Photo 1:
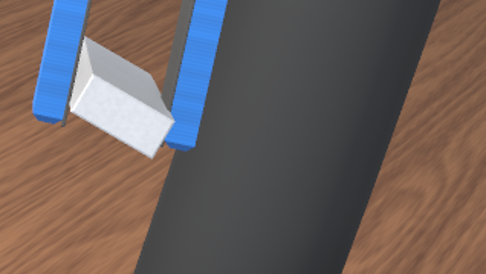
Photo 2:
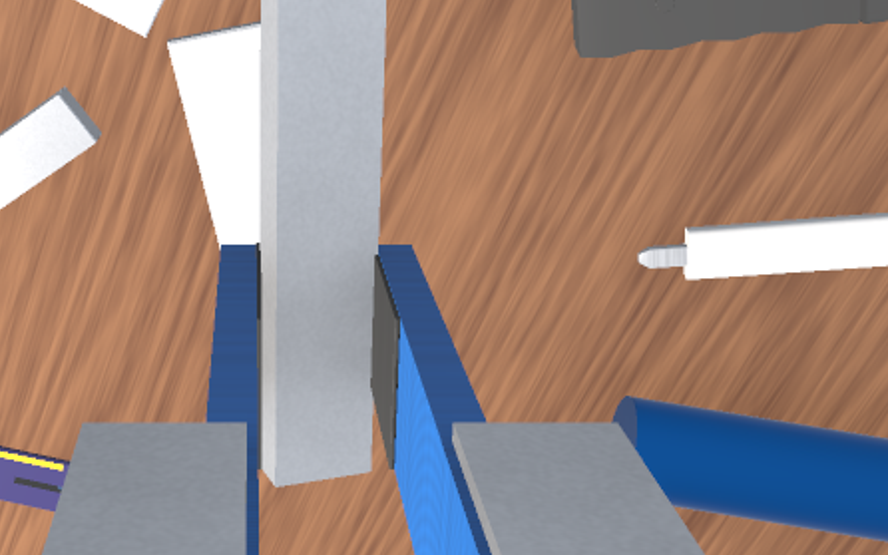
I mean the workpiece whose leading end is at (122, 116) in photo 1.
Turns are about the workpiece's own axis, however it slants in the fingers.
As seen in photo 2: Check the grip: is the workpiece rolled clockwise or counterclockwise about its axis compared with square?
Counterclockwise
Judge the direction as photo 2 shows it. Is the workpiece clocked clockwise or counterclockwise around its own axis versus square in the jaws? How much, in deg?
Counterclockwise, 19 degrees
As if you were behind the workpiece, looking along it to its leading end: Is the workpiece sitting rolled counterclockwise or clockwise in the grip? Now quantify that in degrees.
Counterclockwise, 19 degrees
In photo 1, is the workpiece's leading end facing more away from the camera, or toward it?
Toward
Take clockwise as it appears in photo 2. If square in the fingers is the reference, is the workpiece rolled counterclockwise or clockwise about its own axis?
Counterclockwise
